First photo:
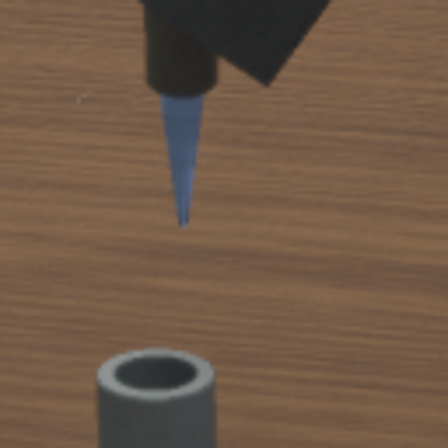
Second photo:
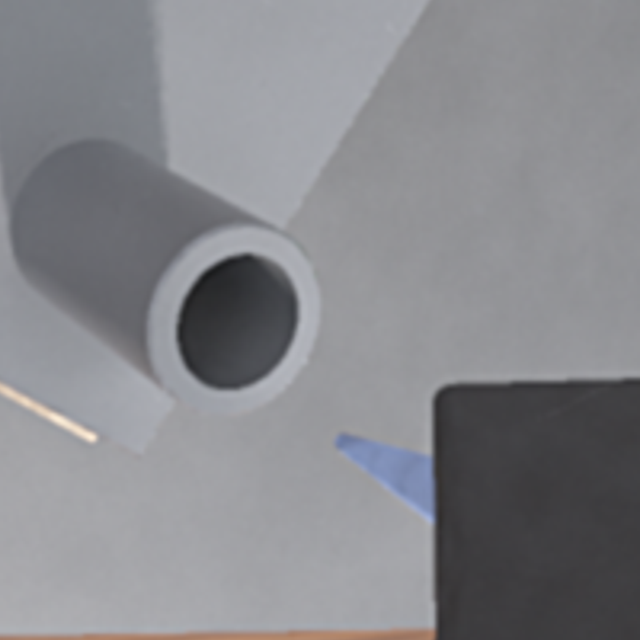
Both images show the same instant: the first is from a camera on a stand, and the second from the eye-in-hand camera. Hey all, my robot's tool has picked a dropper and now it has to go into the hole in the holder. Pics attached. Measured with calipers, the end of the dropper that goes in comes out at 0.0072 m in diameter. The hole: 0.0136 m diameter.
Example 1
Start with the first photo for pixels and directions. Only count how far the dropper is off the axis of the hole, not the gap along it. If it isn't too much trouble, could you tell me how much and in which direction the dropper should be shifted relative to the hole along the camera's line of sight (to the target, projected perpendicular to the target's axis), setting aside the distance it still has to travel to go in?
0.8 mm toward the camera
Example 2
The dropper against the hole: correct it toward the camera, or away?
toward the camera
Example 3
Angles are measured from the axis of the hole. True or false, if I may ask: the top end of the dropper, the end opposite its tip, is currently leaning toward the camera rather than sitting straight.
True
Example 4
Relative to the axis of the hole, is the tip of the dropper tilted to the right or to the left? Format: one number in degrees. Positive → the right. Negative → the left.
0
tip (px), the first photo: (183, 224)
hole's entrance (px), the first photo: (155, 373)
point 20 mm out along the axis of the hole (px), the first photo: (153, 257)
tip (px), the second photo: (342, 441)
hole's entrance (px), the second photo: (239, 323)
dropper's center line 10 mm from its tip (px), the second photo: (411, 476)
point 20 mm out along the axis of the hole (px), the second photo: (354, 398)
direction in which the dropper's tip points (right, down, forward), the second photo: [-0.58, -0.39, 0.72]
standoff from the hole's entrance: 25.1 mm
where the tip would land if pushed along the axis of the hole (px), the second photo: (196, 340)
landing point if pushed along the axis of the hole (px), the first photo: (185, 370)
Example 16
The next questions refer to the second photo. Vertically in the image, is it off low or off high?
Low
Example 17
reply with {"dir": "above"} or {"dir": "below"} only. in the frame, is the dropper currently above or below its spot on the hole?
{"dir": "below"}
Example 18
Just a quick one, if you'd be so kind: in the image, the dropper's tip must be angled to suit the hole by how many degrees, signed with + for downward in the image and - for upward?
-5°
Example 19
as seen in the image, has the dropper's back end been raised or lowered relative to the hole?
it's been raised.
